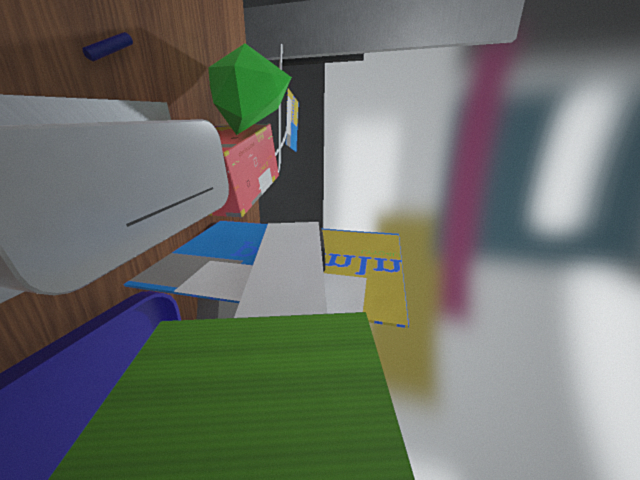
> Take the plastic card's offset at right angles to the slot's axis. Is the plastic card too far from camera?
No

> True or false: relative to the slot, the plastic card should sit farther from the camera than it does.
True

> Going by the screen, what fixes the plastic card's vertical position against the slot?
Bring it higher

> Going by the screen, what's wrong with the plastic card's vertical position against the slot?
It's low
